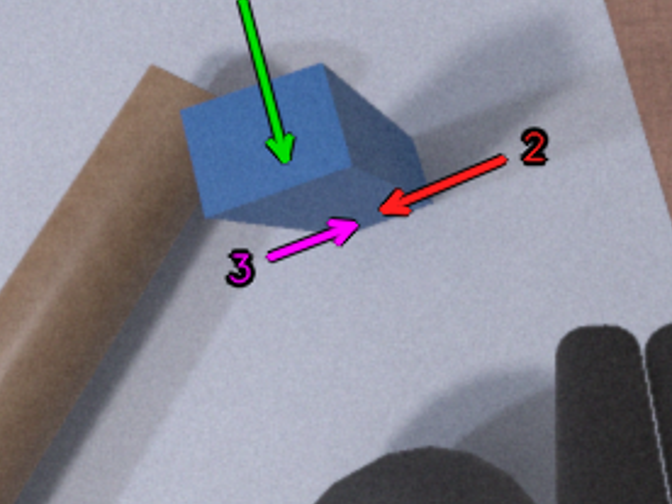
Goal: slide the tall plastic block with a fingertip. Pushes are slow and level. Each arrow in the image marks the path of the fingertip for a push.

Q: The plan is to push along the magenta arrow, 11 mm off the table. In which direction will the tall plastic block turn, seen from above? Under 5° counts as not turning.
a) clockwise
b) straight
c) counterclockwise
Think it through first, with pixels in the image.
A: The push goes from [270, 256] to [353, 225].
In the image, it goes mostly right.
The center of mass is at [336, 167]. Projected to the push's height, it's at [370, 182].
The push's line passes below the center of mass.
Pushing right, below the center of mass, turns it counterclockwise.
Answer: c
